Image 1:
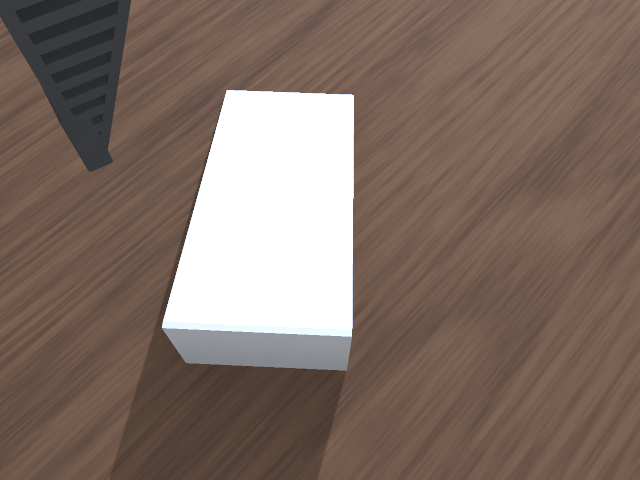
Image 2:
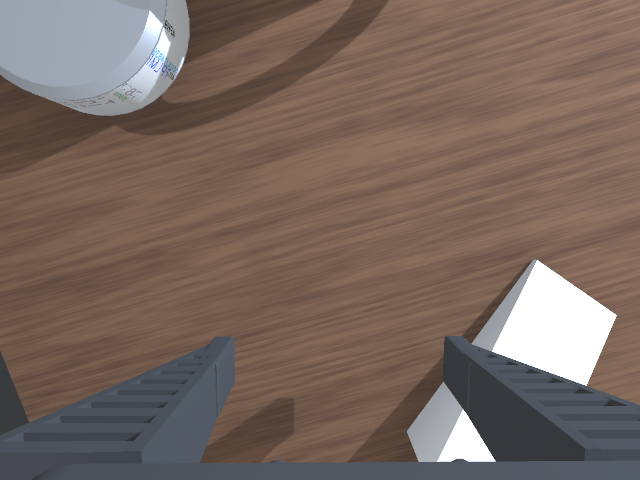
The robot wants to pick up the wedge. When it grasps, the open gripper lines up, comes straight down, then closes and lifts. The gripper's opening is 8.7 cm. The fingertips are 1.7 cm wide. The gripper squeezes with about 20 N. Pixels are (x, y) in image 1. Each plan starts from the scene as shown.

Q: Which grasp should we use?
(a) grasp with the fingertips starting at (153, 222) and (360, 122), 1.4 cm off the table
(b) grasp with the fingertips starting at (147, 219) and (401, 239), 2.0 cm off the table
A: (b)

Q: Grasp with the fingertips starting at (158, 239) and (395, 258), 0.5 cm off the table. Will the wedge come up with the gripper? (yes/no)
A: yes

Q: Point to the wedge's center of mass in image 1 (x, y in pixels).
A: (274, 239)
